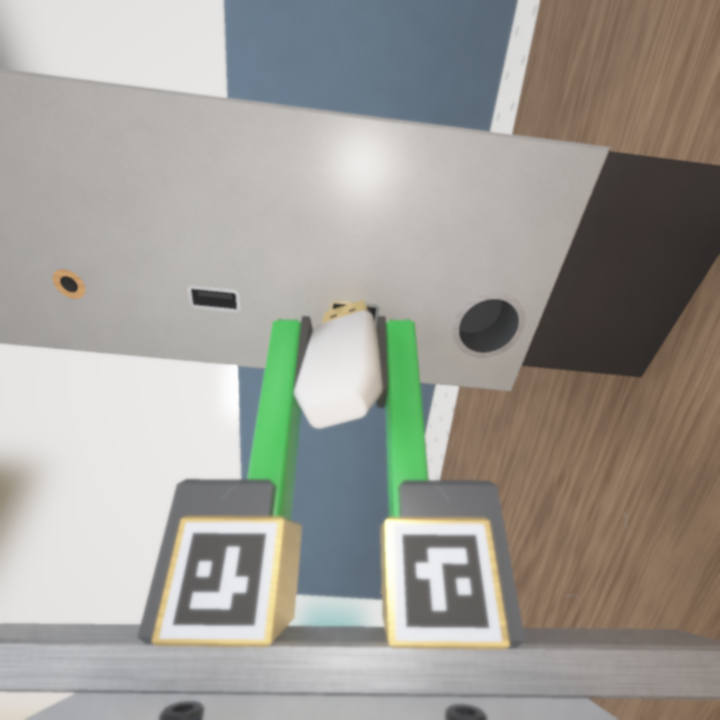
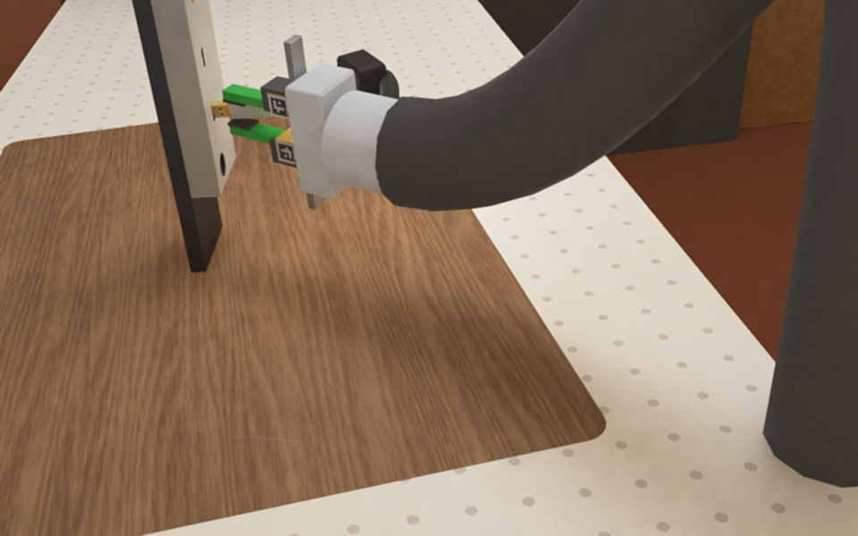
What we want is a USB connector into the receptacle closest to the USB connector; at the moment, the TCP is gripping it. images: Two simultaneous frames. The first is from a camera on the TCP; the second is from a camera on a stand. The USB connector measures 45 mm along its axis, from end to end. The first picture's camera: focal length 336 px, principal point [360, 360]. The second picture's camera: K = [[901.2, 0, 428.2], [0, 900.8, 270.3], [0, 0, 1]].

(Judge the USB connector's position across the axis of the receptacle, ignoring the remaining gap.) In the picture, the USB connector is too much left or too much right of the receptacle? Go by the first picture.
Too much left
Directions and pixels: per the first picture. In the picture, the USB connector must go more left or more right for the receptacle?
More right
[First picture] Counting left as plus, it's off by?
2 mm
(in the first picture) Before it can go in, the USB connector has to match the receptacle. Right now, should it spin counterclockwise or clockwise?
clockwise
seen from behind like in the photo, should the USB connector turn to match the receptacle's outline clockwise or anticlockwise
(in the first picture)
clockwise
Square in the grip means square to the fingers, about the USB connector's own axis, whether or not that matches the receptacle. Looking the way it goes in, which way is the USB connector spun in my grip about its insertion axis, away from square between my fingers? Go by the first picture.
Counterclockwise
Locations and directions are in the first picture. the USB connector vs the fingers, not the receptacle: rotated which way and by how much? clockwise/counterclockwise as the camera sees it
counterclockwise, 19°
